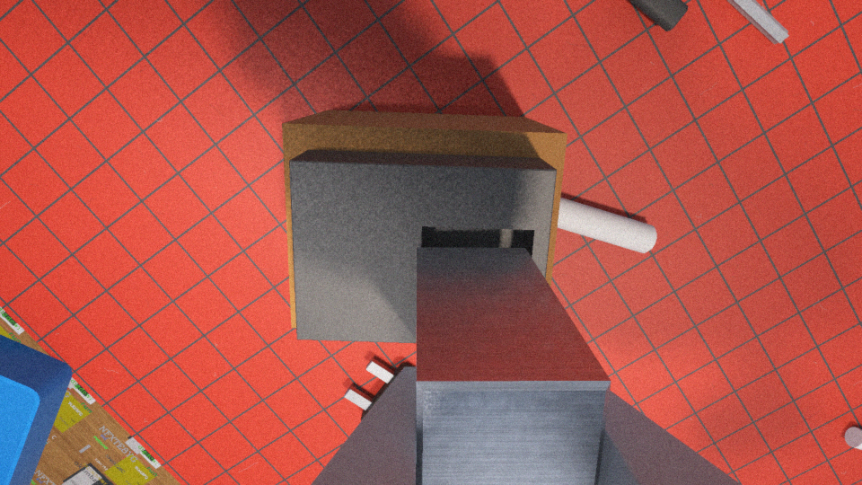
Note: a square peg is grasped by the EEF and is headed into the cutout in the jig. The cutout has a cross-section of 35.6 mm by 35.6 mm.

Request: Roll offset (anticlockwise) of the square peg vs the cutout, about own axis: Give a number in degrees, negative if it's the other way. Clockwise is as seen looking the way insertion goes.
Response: 1
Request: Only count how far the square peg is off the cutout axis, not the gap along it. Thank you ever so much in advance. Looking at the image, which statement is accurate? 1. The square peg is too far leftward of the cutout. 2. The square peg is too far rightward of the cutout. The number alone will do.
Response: 1
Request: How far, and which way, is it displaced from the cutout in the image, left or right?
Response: 2.9 mm left
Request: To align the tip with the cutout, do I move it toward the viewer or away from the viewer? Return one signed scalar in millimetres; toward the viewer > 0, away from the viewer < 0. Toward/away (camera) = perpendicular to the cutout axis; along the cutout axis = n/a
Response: 4.1
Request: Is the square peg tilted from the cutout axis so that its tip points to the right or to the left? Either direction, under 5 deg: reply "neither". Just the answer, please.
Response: neither
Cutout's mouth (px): [475, 280]
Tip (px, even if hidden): [468, 296]
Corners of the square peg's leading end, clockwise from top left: [420, 249], [520, 250], [514, 340], [419, 340]
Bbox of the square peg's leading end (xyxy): [419, 249, 520, 340]
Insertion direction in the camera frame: [0.00, -0.29, 0.96]
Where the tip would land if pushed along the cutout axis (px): [468, 294]
